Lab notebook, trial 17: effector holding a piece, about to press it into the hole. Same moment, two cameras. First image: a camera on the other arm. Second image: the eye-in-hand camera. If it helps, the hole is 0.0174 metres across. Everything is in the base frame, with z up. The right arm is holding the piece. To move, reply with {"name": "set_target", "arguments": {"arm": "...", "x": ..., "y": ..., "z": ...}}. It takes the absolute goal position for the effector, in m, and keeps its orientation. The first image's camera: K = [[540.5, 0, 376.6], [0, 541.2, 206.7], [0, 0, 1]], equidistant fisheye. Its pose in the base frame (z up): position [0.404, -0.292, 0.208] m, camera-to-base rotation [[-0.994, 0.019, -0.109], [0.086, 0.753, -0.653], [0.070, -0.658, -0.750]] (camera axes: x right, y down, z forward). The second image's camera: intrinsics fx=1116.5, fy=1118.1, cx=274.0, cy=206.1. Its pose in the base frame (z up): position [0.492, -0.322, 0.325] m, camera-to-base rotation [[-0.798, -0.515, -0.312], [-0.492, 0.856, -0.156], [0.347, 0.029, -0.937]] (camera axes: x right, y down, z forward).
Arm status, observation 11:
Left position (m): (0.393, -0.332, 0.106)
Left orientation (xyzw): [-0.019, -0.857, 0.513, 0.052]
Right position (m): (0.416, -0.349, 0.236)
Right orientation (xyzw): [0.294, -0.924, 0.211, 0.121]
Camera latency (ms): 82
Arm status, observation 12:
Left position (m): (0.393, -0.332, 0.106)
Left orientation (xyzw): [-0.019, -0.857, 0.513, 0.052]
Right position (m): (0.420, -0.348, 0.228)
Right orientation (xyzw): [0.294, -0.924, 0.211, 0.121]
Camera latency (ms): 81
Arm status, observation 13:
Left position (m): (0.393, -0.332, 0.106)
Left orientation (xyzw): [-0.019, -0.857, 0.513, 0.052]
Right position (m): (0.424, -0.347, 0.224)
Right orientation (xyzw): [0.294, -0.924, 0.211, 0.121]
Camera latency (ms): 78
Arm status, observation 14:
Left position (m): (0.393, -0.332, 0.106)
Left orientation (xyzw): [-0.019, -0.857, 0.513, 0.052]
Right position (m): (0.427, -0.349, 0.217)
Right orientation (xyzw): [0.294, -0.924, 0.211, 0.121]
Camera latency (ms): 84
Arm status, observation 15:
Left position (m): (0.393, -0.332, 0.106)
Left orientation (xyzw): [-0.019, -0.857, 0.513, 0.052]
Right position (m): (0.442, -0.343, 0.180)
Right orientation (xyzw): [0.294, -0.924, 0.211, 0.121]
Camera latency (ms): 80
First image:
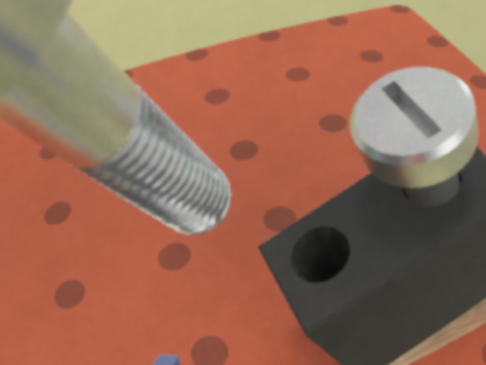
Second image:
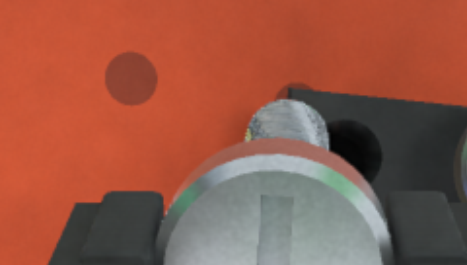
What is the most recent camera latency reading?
80 ms
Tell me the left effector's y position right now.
-0.332 m
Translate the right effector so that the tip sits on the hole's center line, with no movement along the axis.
{"name": "set_target", "arguments": {"arm": "right", "x": 0.430, "y": -0.349, "z": 0.185}}
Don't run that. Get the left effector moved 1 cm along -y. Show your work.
Now at (0.393, -0.332, 0.106)
Move by (0.000, -0.010, 0.000)
x: 0.393 + 0.000 = 0.393
y: -0.332 - 0.010 = -0.342
z: 0.106 + 0.000 = 0.106
Answer: {"name": "set_target", "arguments": {"arm": "left", "x": 0.393, "y": -0.342, "z": 0.106}}
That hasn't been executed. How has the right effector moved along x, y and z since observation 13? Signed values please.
(0.018, 0.004, -0.044)
